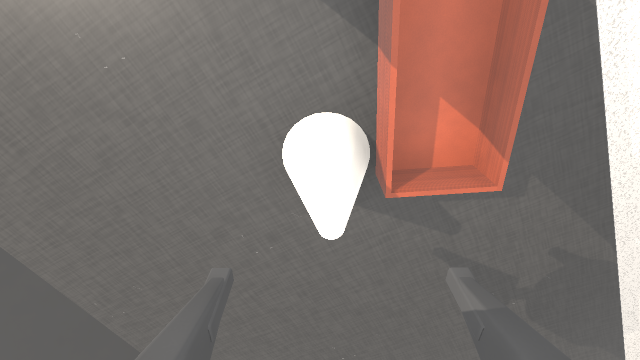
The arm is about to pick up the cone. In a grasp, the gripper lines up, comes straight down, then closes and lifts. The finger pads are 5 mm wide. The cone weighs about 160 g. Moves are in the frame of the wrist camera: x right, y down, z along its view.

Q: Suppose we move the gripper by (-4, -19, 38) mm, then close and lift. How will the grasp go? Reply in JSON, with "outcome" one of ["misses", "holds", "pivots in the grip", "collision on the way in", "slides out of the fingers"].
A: {"outcome": "holds"}

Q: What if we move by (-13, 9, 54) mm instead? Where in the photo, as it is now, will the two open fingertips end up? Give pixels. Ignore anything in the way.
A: (237, 259) and (387, 259)

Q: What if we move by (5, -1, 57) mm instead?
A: (268, 243) and (415, 242)

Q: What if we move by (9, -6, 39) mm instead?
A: (270, 241) and (432, 241)

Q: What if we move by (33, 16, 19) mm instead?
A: (311, 294) and (496, 294)

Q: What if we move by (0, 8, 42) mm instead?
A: (255, 264) and (415, 263)

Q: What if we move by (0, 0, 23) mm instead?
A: (247, 259) and (426, 259)

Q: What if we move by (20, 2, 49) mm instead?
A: (291, 251) and (443, 251)

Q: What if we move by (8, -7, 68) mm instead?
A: (275, 231) and (413, 231)
